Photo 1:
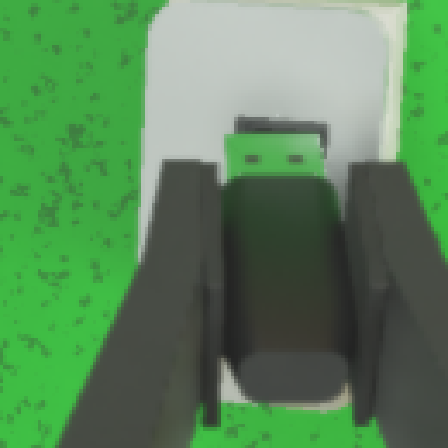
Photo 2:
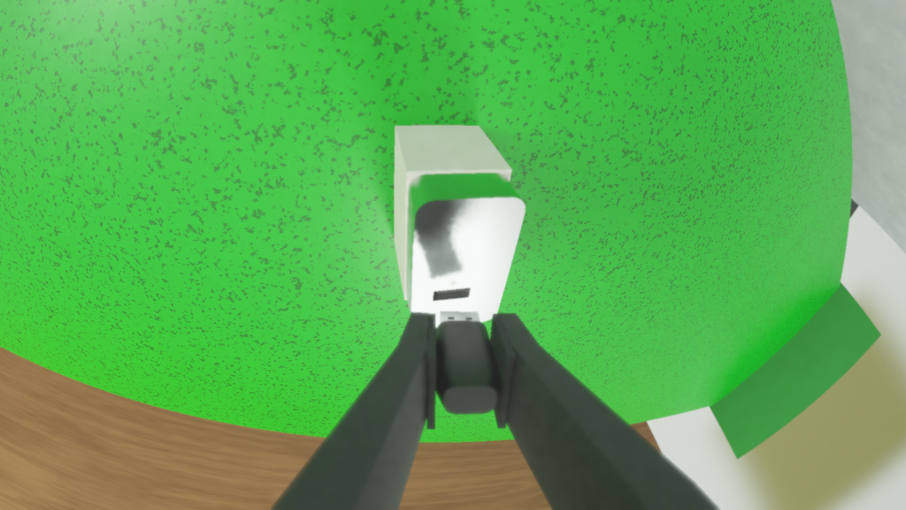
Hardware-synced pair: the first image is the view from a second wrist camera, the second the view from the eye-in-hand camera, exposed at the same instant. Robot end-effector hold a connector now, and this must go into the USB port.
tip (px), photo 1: (271, 148)
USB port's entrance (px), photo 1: (281, 138)
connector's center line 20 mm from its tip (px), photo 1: (280, 246)
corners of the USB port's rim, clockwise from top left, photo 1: (234, 115), (329, 122), (327, 161), (232, 153)
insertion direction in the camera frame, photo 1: [0.20, -0.19, 0.96]
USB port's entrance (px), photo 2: (451, 294)
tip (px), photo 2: (458, 317)
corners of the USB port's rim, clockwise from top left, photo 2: (433, 290), (470, 287), (468, 297), (432, 301)
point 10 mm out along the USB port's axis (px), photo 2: (458, 317)
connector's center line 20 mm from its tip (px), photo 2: (463, 349)
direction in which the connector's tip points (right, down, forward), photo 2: [-0.04, -0.27, 0.96]
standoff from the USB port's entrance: 9.8 mm
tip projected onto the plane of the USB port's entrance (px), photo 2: (451, 294)
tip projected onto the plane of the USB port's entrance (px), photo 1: (280, 139)
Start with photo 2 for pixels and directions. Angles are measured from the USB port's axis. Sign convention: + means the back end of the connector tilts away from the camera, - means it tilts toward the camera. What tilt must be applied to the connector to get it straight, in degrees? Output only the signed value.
+29
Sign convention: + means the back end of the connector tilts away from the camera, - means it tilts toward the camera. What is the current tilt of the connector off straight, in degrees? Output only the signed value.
-29
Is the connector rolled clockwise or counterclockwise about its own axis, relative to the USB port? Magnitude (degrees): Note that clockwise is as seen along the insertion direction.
0°
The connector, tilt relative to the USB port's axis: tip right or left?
right
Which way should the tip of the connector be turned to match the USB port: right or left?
Left
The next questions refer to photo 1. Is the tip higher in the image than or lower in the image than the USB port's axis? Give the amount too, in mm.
0.1 mm lower
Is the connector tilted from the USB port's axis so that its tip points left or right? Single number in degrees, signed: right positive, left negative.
-10
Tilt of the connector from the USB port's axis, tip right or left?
left
